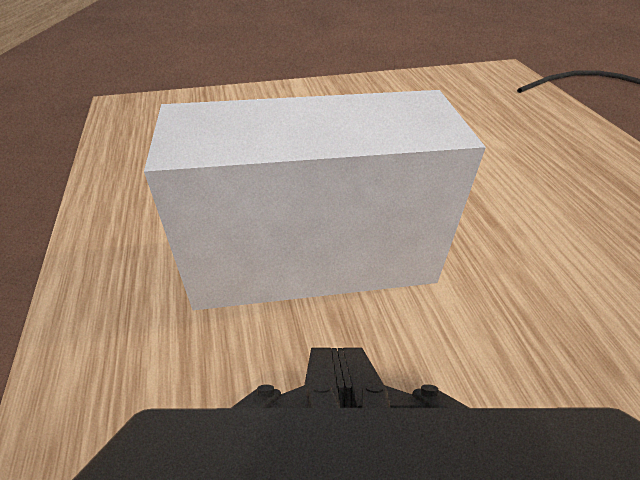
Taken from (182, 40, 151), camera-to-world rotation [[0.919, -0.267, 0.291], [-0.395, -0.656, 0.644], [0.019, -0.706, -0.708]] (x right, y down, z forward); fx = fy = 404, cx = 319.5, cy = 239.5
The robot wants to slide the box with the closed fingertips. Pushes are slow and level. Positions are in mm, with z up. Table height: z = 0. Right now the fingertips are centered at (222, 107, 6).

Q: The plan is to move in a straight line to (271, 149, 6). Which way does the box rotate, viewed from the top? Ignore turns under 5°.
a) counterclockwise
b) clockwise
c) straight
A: a

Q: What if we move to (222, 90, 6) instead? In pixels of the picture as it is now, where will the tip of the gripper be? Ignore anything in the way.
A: (357, 402)

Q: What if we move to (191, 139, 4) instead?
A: (239, 326)
